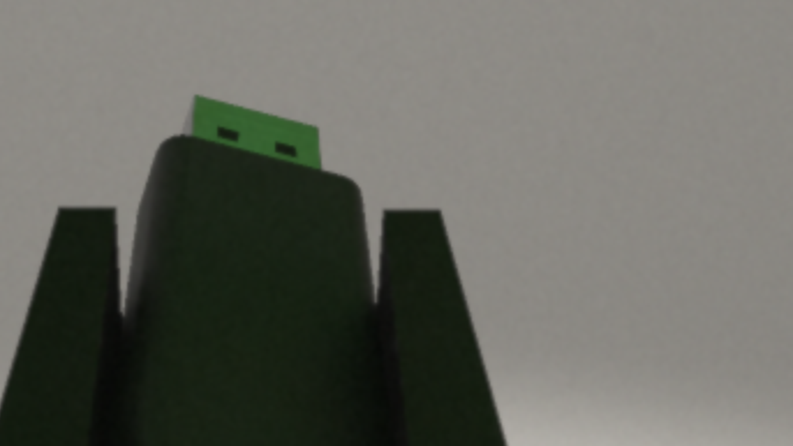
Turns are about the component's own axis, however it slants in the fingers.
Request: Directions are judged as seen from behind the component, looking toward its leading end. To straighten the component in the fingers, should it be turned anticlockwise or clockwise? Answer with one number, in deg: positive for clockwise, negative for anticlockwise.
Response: -16

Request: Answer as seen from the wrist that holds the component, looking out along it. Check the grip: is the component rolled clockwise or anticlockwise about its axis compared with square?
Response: clockwise

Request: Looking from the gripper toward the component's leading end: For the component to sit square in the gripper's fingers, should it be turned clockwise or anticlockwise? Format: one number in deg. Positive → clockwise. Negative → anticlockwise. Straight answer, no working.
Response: -16
